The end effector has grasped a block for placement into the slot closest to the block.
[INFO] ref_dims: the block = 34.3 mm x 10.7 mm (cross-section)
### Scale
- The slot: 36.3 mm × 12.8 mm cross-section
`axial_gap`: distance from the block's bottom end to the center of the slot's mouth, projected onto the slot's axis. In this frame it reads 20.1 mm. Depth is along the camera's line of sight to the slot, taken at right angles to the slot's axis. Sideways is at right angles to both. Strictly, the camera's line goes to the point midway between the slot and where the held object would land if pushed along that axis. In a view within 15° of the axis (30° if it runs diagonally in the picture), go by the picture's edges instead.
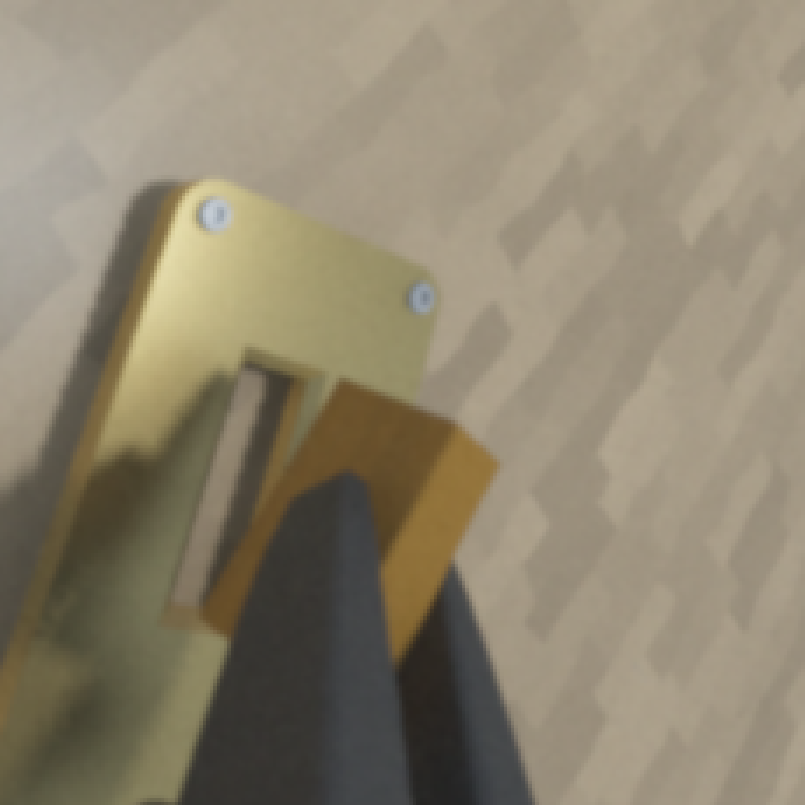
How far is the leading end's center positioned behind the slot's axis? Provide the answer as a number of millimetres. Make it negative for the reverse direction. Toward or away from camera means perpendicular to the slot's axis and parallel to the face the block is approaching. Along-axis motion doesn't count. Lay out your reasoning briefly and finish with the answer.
Leading end at (294, 507), slot at (249, 491)
Gap along the axis ≈ 20.1 mm
Pushed straight in, it lands at (219, 475)
Its miss has a component of 33.3 px toward the viewer
Scale that way ≈ 5.54 px/mm
Offset = 33.3 / 5.54 = 6.0 mm
Answer: -6.0
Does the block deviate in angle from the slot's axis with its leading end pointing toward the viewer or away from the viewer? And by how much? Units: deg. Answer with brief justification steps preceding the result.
Leading end at (294, 507)
20 mm back along its center line: (397, 565)
If it were straight, that would be at (388, 547)
The difference has a component of 15.5 px away from the viewer
At about 6.32 px/mm, that's 15.5 / 6.32 = 2.5 mm
Its rear end leans asin(2.5 / 20) = 7° that way, so its leading end points toward the viewer
Answer: 7° toward
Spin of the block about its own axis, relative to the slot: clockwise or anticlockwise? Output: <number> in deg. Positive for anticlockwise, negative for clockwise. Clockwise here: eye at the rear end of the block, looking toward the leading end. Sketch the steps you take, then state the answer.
Across its leading end, its midline runs from (224, 628) to (358, 397)
Matched to the slot, that would run from (250, 637) to (336, 384)
So it's rolled about 17° clockwise
Answer: -17
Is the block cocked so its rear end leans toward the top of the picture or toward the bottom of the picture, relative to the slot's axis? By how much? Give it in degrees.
4° down
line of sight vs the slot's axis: 35°
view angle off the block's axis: 44°
